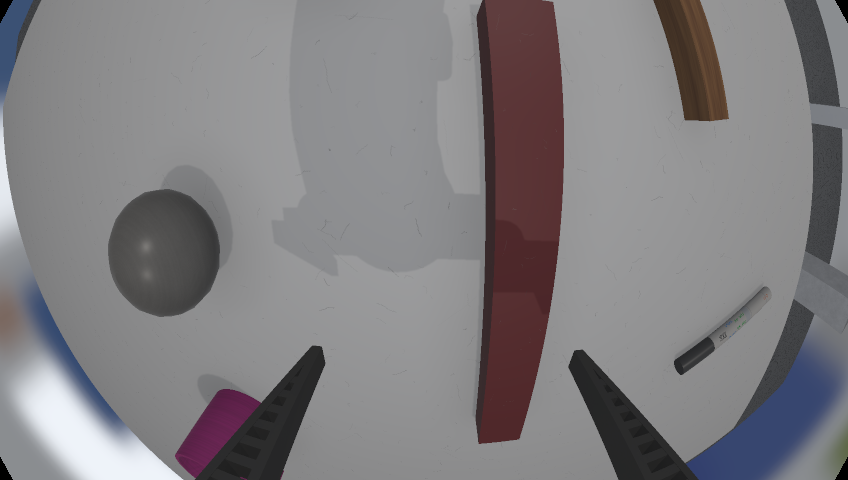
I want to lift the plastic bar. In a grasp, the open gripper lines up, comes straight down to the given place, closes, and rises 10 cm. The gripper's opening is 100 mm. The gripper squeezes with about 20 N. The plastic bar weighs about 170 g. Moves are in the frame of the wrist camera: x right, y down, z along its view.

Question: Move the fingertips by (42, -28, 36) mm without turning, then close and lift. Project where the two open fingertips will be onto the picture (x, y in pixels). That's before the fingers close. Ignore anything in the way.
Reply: (429, 277) and (609, 278)

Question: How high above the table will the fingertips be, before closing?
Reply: 11 mm

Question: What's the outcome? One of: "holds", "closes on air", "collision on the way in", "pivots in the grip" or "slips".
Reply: holds

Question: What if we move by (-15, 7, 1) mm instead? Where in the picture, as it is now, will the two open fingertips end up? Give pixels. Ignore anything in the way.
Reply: (292, 365) and (535, 377)

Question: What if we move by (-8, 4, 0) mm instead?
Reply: (305, 362) and (552, 370)

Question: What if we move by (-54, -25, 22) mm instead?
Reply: (238, 280) and (438, 294)

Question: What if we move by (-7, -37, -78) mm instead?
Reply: (124, 294) and (747, 310)
